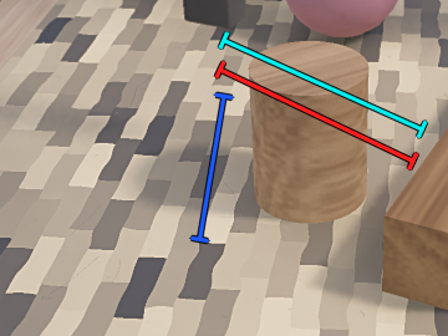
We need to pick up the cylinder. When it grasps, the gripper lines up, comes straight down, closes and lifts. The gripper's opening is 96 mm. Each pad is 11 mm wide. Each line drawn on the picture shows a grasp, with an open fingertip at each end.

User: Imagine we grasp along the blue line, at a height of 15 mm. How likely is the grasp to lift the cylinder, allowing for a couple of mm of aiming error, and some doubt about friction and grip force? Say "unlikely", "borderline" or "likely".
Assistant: unlikely
